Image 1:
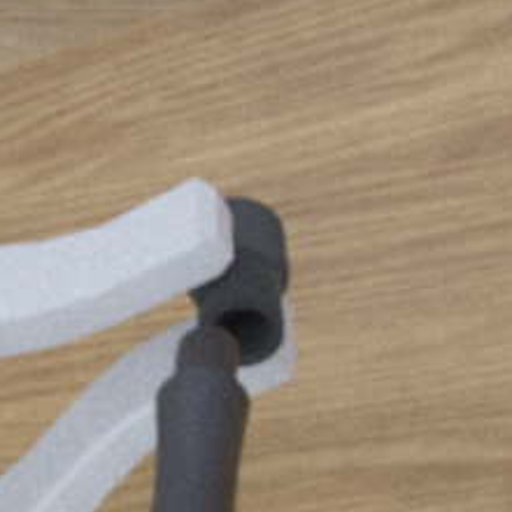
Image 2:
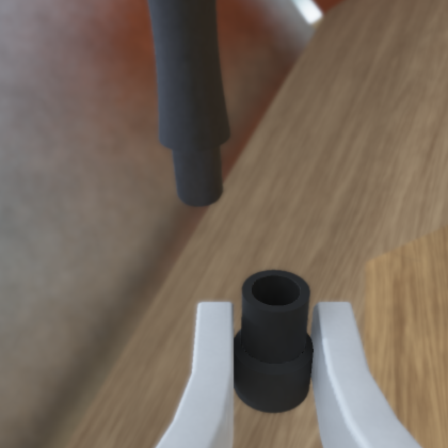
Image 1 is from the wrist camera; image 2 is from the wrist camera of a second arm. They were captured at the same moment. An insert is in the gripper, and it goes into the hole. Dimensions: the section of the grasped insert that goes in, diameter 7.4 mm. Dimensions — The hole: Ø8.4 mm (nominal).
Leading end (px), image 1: (207, 347)
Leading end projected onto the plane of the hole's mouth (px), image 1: (204, 262)
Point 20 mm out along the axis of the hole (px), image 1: (247, 433)
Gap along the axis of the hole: 17.7 mm
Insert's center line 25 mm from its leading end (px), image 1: (194, 496)
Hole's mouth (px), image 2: (275, 289)
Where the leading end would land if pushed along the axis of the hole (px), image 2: (203, 284)
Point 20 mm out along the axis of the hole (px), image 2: (280, 186)

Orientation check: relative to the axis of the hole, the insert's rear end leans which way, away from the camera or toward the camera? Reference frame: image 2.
Toward

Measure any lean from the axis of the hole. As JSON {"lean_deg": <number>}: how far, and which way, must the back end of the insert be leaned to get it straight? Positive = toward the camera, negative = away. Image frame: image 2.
{"lean_deg": -4}

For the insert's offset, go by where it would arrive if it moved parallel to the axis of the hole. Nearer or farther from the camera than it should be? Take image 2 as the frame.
farther
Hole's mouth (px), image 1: (241, 333)
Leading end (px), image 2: (200, 195)

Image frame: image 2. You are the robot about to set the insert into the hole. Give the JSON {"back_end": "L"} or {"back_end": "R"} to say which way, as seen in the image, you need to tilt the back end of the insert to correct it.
{"back_end": "R"}

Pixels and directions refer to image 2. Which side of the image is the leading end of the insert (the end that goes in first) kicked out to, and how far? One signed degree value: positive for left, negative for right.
-2°
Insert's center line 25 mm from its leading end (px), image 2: (185, 35)
